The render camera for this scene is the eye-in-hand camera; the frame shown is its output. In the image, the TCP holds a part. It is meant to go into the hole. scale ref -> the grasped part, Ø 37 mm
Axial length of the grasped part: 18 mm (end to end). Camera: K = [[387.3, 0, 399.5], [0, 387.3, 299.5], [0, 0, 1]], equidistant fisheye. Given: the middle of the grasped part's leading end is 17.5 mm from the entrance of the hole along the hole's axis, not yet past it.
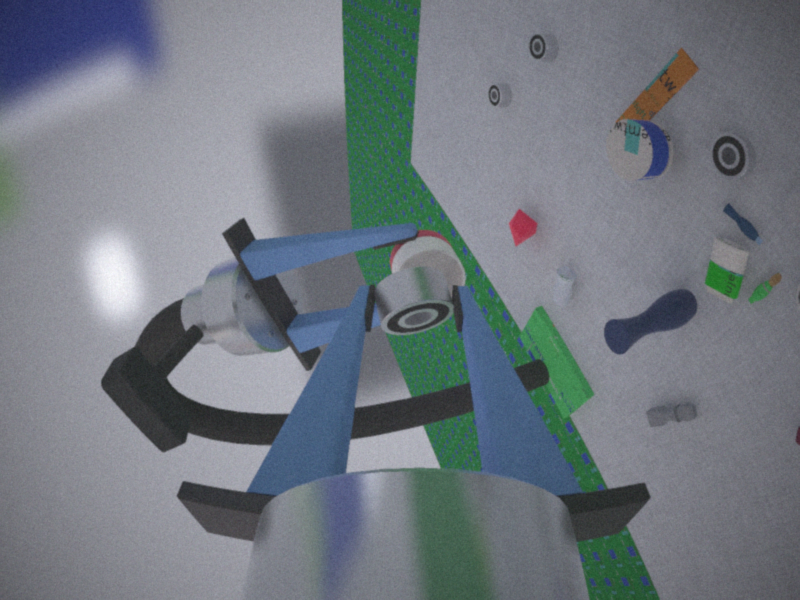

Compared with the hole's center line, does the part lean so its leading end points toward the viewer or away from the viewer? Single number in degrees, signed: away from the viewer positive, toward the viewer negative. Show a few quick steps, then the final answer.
If it were straight, the part would be seen about 30° from end-on
It's seen about 62° from end-on
Its tail end leans 62 - 30 = 32° away from the viewer, so its leading end points toward the viewer
So: -32
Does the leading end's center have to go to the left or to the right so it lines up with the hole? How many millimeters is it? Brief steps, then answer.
Leading end at [409, 287], hole at [430, 282]
Gap along the axis ≈ 17.5 mm
Pushed straight in, it lands at [405, 271]
Its miss has a component of 21.0 px to the left
Scale that way ≈ 1.81 px/mm
Offset = 21.0 / 1.81 = 11.6 mm
So: Right, 11.6 mm
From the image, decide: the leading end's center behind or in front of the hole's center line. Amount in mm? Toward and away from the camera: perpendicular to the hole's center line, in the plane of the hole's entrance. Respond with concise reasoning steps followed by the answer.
Leading end at [409, 287], hole at [430, 282]
Gap along the axis ≈ 17.5 mm
Pushed straight in, it lands at [405, 271]
Its miss has a component of 18.5 px toward the viewer
Scale that way ≈ 1.58 px/mm
Offset = 18.5 / 1.58 = 11.7 mm
So: In front, 11.7 mm
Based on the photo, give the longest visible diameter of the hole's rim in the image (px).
67 px
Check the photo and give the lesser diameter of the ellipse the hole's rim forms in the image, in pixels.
57 px
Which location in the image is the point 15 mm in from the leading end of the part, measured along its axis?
[416, 313]
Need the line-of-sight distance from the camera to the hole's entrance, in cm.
21.7 cm
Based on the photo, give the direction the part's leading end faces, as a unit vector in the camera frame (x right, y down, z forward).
[-0.23, -0.87, 0.44]
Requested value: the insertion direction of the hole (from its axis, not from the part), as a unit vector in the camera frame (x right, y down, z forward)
[-0.12, -0.52, 0.85]
